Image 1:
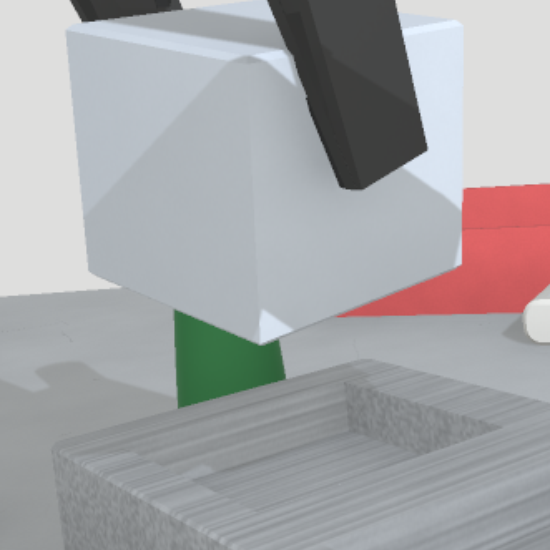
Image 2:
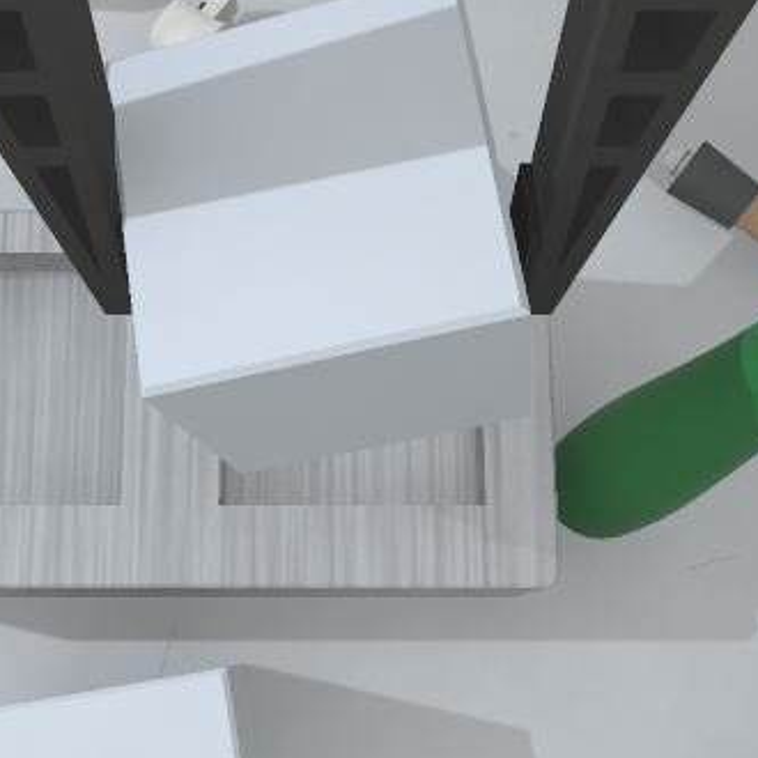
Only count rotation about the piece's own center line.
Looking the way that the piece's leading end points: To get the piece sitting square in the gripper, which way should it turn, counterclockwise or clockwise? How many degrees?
clockwise, 9°
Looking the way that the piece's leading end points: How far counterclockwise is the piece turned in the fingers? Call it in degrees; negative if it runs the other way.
9
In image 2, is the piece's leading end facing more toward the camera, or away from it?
away
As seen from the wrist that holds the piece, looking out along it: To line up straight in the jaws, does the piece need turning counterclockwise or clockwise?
clockwise
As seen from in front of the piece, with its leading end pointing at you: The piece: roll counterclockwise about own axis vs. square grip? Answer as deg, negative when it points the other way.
-9
